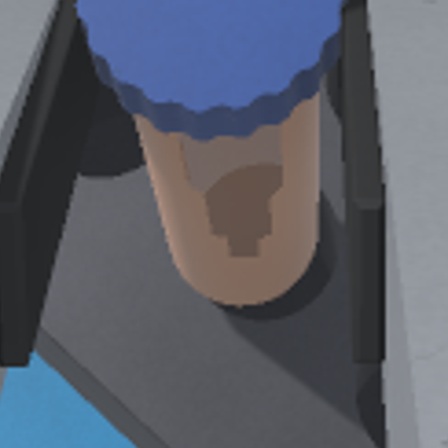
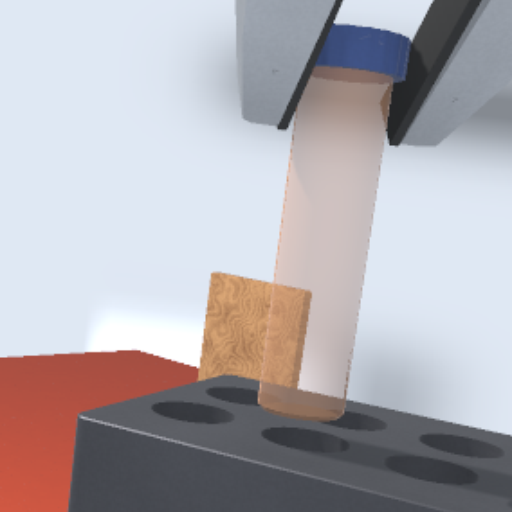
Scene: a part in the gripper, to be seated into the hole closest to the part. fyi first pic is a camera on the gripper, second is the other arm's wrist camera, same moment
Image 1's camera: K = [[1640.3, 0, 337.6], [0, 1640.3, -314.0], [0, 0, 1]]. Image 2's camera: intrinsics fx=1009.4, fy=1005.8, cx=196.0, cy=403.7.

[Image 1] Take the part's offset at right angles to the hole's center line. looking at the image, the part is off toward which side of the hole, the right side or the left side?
the left side
